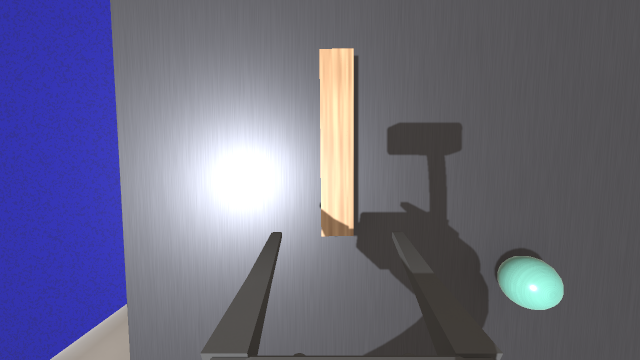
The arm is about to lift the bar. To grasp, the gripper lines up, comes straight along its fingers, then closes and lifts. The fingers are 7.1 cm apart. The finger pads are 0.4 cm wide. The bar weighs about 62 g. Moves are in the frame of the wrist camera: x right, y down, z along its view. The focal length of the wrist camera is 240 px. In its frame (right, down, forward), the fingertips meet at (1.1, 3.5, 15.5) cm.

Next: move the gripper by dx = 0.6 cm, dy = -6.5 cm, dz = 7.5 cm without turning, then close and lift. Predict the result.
It's held firmly, and lifts cleanly.

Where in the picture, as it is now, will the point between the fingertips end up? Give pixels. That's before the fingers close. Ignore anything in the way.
(338, 148)

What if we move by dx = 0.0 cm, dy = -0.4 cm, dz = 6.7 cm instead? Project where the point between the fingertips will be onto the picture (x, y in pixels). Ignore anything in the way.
(331, 213)

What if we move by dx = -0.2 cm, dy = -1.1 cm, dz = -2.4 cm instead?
(336, 224)
